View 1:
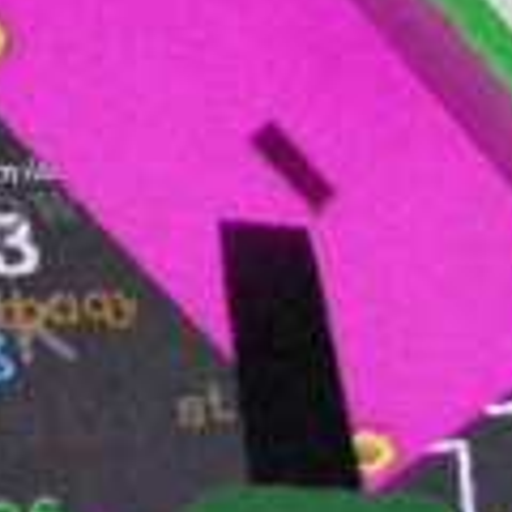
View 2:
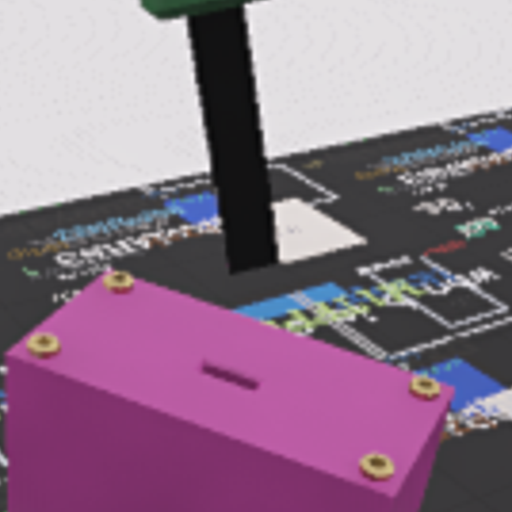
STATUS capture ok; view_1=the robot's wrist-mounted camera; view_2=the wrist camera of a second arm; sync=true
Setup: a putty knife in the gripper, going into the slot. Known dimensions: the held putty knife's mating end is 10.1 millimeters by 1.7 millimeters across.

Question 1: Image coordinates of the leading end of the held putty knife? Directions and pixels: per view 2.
(254, 268)
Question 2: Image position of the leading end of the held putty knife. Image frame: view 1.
(262, 225)
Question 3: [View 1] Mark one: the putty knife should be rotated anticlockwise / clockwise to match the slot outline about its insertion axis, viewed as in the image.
clockwise
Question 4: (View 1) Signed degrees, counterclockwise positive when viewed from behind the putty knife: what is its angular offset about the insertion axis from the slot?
+38
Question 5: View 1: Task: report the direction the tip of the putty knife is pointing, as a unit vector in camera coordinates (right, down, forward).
[-0.19, -0.55, 0.81]
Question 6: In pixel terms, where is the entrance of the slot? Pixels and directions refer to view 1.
(292, 168)
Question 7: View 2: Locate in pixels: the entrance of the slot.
(229, 374)
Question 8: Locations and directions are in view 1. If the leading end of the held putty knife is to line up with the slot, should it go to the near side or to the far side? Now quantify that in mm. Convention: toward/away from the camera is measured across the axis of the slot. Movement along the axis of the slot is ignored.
far side, 1.9 mm
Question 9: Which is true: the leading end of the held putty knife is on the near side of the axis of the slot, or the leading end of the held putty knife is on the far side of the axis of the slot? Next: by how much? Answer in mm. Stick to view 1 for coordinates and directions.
near side, 1.9 mm
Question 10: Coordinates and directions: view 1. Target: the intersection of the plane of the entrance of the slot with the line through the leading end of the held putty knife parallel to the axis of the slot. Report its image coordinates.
(285, 151)
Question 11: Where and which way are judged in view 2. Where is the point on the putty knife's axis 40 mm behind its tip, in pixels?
(219, 42)
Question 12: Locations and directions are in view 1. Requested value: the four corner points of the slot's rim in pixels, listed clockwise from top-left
(247, 141), (271, 122), (337, 195), (313, 214)
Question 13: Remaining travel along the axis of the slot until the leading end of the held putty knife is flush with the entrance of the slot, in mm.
25.0 mm
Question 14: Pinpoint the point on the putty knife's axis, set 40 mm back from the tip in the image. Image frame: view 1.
(306, 478)
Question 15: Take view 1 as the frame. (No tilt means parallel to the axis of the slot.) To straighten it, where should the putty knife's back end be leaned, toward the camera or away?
It should be leaned toward the camera.
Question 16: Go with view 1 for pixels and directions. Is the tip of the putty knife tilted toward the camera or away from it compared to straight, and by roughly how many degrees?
Toward the camera, 10°
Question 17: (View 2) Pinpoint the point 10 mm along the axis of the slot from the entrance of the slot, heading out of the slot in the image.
(235, 332)
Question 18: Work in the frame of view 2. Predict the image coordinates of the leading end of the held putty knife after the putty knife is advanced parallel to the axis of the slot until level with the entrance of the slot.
(238, 380)
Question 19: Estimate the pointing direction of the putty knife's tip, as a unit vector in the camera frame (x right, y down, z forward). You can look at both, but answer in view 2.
[0.15, 0.81, 0.56]
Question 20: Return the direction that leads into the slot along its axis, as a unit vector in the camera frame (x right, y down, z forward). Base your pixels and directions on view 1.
[0.00, -0.35, 0.94]
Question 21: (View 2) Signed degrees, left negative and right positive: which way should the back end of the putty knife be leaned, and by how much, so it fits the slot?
+17°
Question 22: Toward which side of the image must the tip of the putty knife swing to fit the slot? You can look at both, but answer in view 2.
Left
